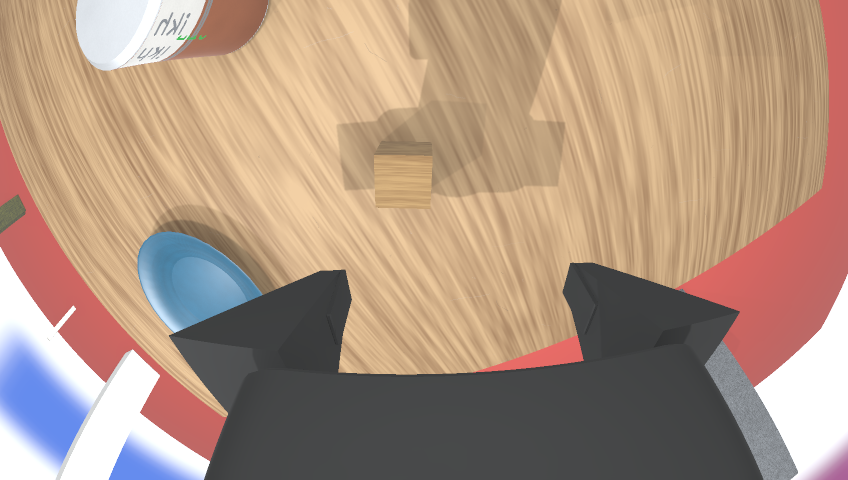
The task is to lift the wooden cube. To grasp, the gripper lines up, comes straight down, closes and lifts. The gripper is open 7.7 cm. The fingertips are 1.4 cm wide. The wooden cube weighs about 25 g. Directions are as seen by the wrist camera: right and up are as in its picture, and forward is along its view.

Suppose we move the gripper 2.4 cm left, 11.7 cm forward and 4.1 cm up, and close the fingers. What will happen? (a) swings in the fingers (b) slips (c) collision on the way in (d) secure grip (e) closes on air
d

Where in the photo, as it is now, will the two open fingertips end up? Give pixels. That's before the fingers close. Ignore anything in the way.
(354, 204) and (462, 200)
